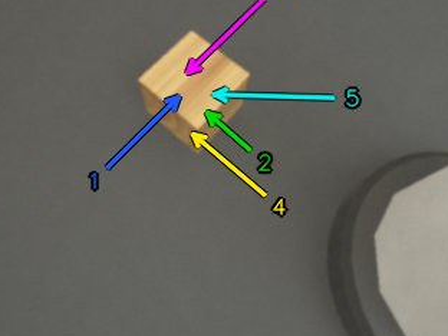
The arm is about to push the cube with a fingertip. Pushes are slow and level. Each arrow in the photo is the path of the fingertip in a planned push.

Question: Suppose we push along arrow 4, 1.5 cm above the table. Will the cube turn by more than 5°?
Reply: Yes.
